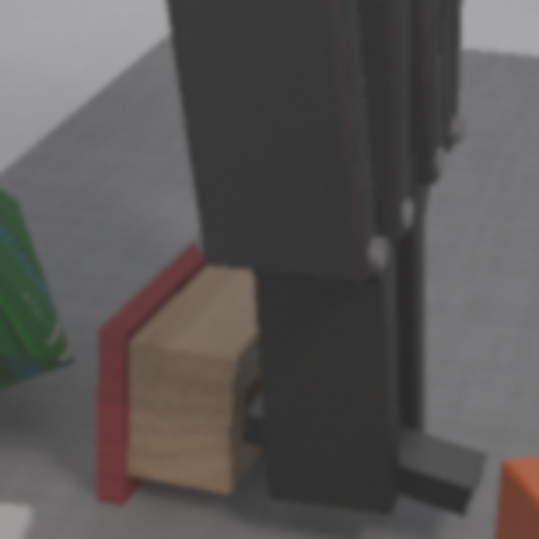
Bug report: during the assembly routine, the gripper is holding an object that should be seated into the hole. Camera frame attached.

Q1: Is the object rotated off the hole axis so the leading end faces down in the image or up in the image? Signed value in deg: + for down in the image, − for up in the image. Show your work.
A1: Leading end at [254, 410]
30 mm back along its center line: [419, 466]
If it were straight, that would be at [423, 441]
The difference has a component of 25.4 px down in the image
At about 5.96 px/mm, that's 25.4 / 5.96 = 4.3 mm
Its tail end leans asin(4.3 / 30) = 8° that way, so its leading end points up in the image
So: -8
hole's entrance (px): [256, 393]
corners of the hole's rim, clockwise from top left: [269, 360], [267, 397], [243, 427], [245, 389]
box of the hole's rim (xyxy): [243, 360, 269, 427]
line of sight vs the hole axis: 74°
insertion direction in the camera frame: [-0.95, -0.15, 0.27]
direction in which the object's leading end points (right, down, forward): [-0.94, -0.29, 0.20]
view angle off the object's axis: 79°
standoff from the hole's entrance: 2.0 mm
